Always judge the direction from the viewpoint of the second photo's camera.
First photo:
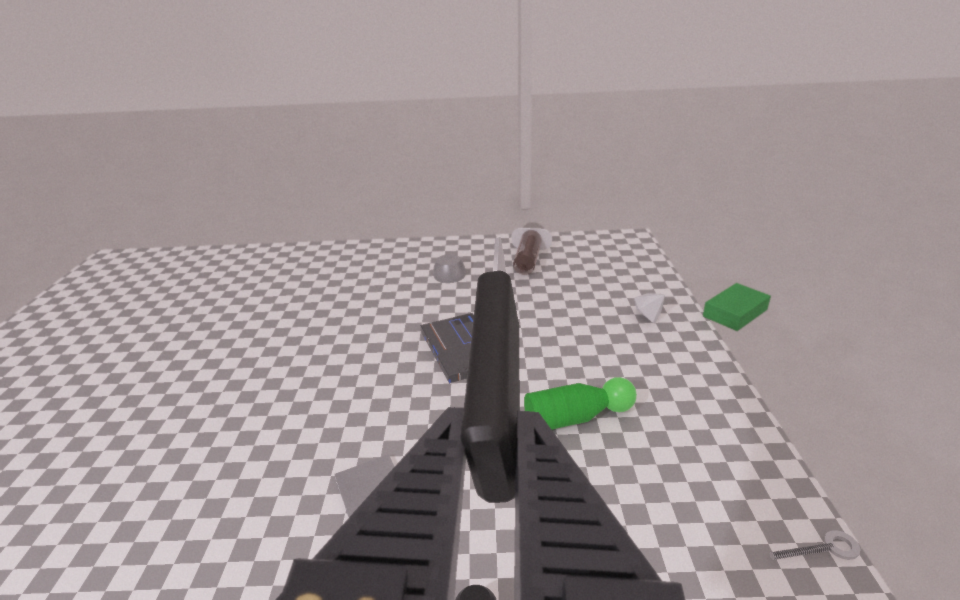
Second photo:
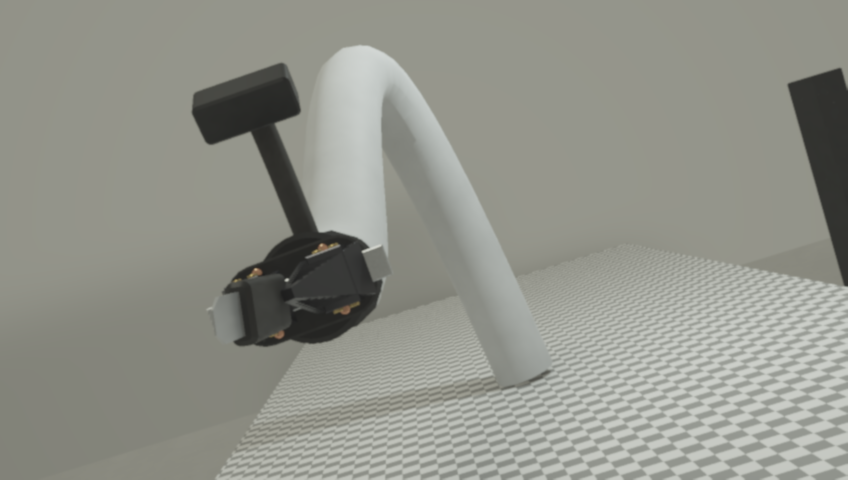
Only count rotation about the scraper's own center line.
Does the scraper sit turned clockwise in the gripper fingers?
Yes
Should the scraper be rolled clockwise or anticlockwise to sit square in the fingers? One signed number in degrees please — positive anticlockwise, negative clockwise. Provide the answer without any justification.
+12
